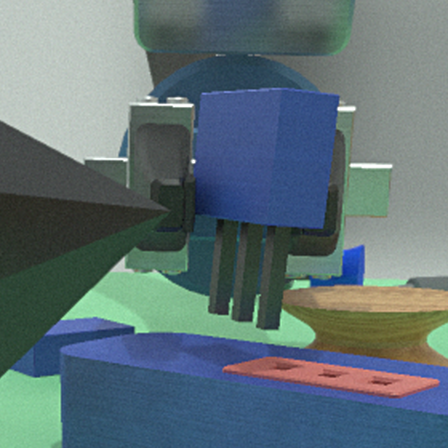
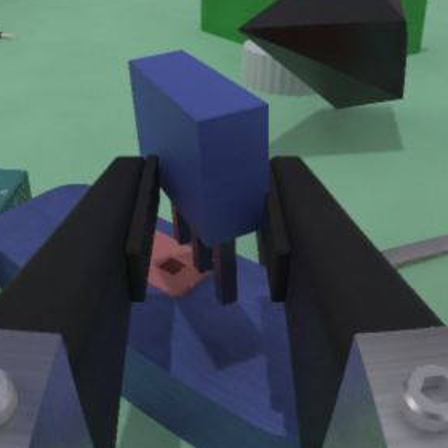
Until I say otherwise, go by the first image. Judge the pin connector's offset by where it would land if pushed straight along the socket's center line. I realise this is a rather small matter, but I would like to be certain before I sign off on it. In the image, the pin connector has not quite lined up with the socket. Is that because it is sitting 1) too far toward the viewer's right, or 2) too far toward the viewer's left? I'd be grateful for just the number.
2
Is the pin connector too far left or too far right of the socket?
left
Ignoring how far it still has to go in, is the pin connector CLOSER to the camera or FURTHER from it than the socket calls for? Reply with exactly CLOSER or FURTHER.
FURTHER
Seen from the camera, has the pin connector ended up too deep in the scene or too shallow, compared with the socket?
Too deep
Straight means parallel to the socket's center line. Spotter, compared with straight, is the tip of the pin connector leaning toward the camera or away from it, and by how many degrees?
Toward the camera, 2.3°
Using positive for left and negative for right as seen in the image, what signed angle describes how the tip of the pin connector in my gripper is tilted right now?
4.6°
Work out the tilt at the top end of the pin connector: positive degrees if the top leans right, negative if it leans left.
+4.6°
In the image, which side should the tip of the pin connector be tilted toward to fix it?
Right
